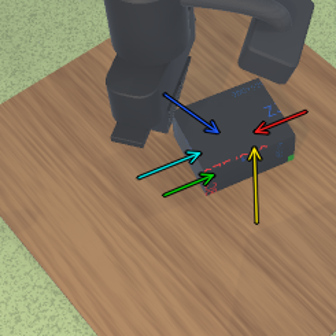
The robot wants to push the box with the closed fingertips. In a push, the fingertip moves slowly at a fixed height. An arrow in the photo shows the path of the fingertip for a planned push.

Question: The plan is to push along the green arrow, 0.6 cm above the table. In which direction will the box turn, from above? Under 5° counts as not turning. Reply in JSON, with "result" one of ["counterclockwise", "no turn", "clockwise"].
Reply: {"result": "counterclockwise"}
